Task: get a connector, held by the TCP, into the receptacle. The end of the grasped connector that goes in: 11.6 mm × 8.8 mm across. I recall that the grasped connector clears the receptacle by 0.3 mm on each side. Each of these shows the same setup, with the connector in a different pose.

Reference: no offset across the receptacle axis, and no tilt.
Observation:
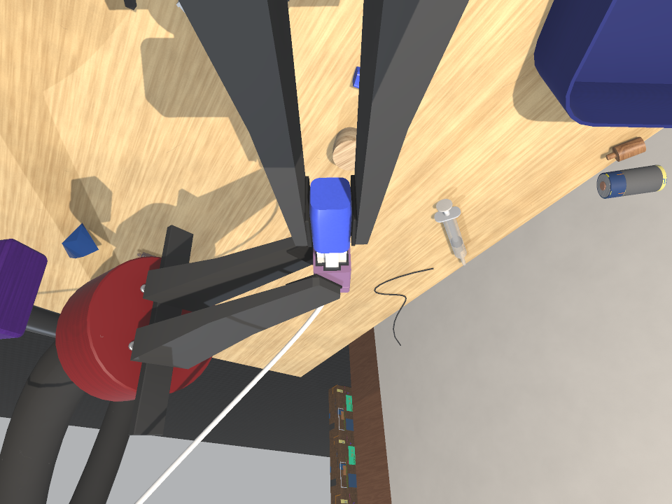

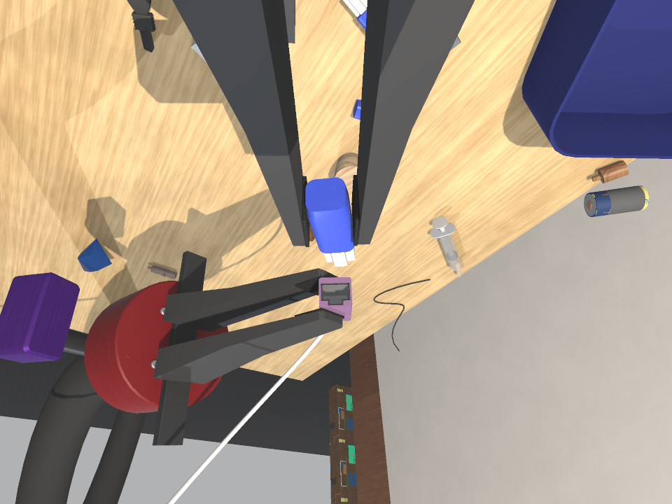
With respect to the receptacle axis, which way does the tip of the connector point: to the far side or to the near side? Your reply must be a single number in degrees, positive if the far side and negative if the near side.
0.7
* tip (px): (341, 254)
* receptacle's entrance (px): (335, 291)
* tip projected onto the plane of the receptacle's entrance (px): (340, 281)
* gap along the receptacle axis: 29.7 mm

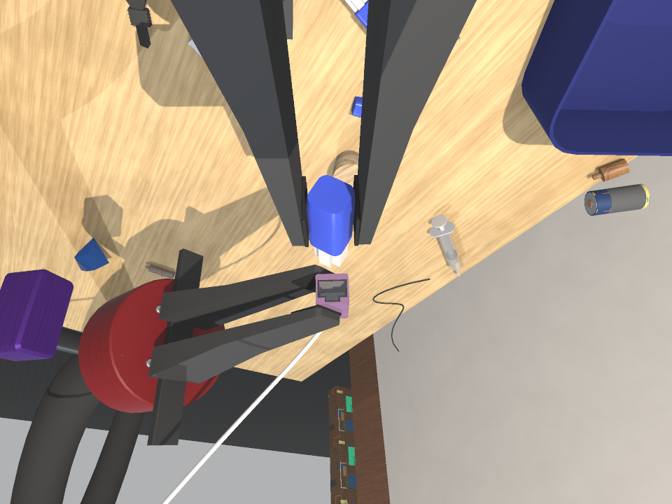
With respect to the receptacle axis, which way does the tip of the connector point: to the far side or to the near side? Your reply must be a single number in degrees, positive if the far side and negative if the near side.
0.8
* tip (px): (331, 254)
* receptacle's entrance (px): (332, 288)
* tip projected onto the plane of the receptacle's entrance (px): (331, 278)
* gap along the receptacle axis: 25.8 mm

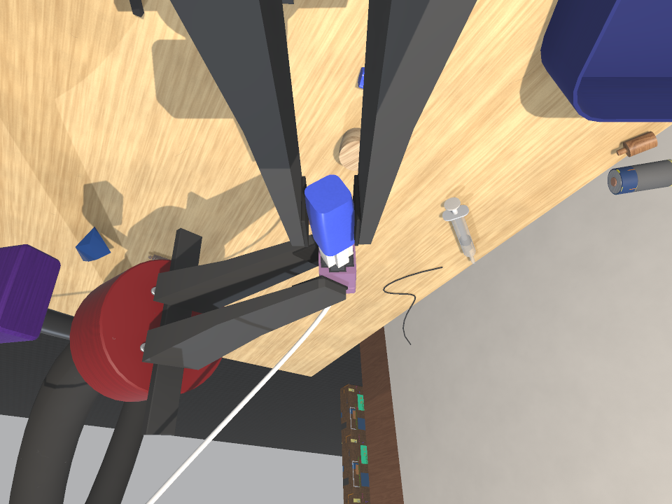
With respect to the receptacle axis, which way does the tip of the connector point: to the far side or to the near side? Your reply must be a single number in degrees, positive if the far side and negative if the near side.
0.0
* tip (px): (336, 255)
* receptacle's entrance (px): (337, 257)
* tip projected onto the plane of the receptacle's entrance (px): (337, 257)
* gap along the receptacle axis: 2.4 mm

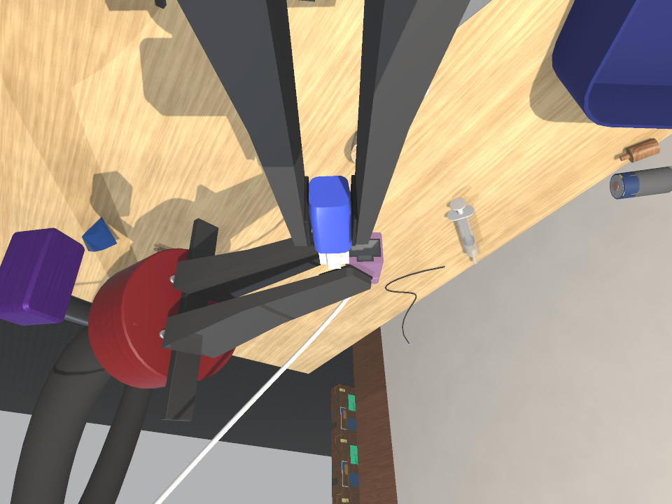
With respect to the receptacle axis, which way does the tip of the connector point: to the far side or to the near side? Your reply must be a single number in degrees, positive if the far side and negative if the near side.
-1.9
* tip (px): (334, 257)
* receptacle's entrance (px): (364, 247)
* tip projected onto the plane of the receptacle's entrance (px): (334, 262)
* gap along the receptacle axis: 5.1 mm

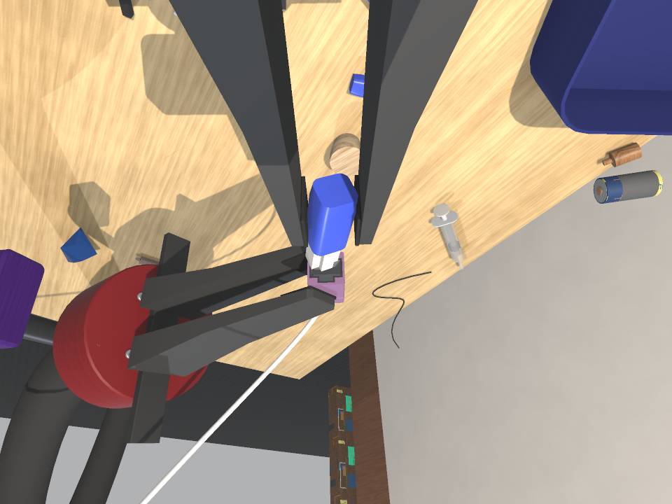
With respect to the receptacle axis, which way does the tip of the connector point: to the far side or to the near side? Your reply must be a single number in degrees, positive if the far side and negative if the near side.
-3.3
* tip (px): (321, 258)
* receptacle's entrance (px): (325, 268)
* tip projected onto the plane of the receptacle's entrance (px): (321, 263)
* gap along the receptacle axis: 4.5 mm
